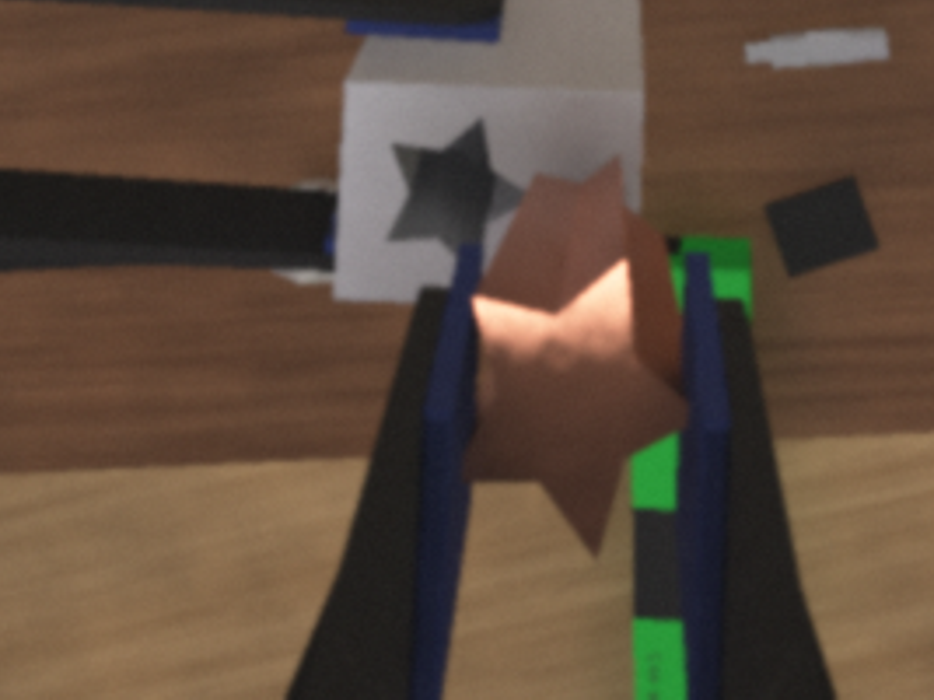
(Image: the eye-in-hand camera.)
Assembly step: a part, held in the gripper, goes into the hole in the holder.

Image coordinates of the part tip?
(589, 227)
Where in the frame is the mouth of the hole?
(453, 194)
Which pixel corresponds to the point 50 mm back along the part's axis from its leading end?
(583, 287)
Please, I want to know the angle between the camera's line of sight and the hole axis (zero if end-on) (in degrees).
25°
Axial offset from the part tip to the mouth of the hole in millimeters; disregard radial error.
5 mm
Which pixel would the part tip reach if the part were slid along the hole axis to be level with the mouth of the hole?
(590, 211)
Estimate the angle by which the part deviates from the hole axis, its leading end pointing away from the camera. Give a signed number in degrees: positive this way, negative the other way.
18
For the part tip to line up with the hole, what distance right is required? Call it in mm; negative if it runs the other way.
-21
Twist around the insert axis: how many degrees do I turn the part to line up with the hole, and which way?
4°, counterclockwise
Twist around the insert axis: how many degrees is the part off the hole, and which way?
4°, clockwise
